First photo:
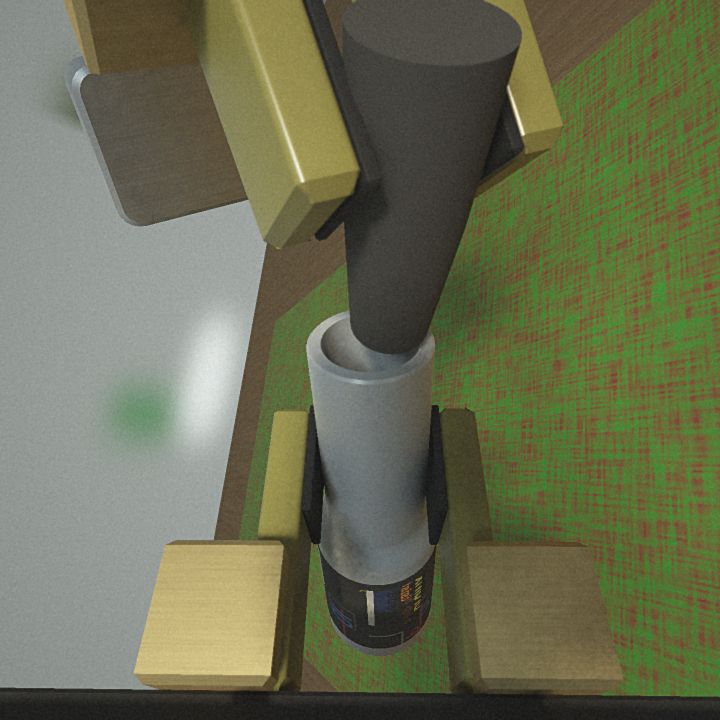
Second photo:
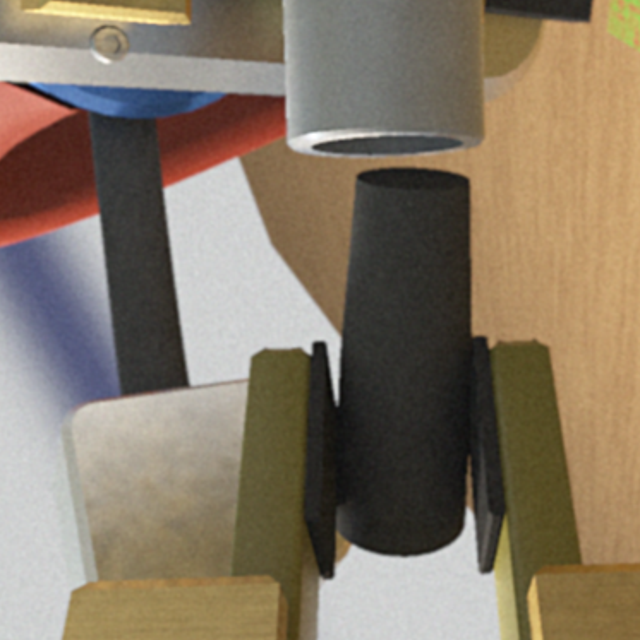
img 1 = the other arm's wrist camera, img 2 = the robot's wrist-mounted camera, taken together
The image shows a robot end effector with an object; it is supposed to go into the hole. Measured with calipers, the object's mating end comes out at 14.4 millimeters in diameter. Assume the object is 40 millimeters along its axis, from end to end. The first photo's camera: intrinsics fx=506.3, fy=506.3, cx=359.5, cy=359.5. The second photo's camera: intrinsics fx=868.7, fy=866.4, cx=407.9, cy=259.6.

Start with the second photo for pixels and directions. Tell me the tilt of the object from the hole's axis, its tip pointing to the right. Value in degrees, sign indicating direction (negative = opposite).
+4
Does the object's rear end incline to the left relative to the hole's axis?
Yes
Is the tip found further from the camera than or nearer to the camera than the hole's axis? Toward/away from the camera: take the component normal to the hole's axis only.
Further
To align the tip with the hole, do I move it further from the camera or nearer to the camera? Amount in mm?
1 mm nearer
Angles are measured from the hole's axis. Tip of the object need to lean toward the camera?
No
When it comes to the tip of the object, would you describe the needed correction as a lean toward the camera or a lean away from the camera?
Away
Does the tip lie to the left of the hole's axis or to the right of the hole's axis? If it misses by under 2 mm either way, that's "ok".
Right
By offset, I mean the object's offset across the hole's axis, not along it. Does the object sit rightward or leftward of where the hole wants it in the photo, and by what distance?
Rightward, 3 mm
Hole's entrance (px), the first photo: (370, 340)
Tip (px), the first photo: (389, 322)
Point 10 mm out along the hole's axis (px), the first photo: (368, 282)
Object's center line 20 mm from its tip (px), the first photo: (405, 212)
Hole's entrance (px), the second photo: (387, 146)
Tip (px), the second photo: (413, 177)
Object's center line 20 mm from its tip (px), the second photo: (405, 359)
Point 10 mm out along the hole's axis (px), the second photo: (390, 245)
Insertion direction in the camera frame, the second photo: [-0.03, -1.00, 0.00]
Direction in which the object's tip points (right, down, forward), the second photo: [0.04, -0.96, -0.29]
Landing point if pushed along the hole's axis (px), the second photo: (412, 147)
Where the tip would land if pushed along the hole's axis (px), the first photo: (389, 339)
